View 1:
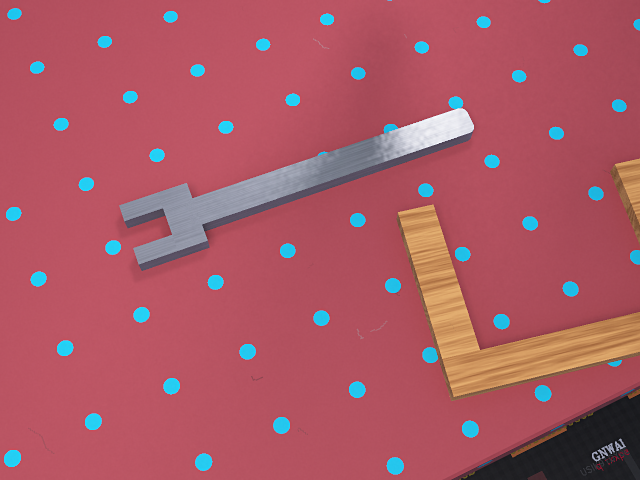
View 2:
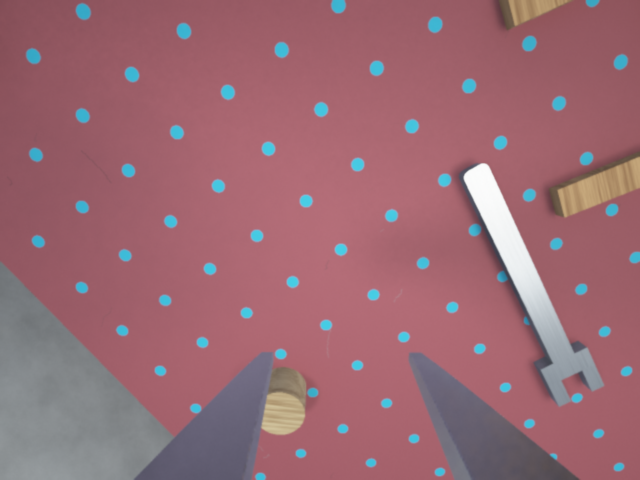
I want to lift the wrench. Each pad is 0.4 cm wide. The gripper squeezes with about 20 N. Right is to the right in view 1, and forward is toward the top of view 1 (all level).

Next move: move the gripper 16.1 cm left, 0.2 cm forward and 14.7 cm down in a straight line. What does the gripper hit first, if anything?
Nothing
